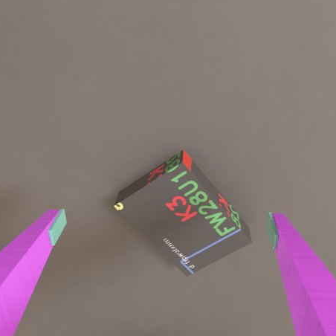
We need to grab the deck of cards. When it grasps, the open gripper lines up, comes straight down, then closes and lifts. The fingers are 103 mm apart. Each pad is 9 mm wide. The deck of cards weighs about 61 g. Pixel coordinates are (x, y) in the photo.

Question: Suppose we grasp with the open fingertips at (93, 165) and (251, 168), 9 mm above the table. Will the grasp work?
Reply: No
